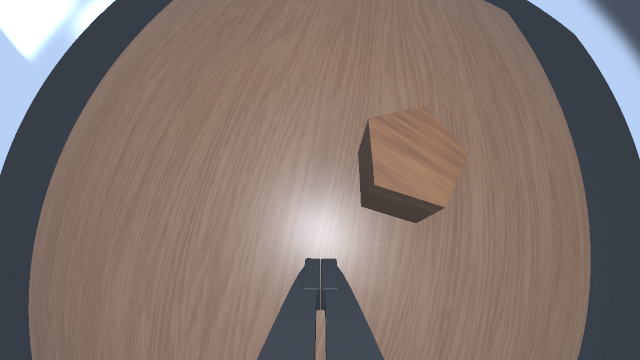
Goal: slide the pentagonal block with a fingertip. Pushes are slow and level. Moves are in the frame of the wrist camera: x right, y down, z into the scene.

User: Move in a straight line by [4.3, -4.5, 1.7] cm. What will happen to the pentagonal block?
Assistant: It slides along with almost no turn.
